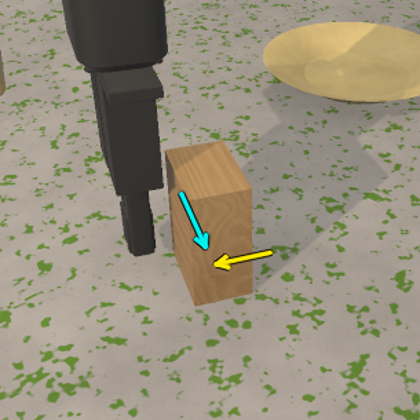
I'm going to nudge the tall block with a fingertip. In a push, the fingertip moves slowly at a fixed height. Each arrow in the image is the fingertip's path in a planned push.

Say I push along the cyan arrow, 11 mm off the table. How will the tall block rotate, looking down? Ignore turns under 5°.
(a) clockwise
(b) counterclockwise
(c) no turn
c
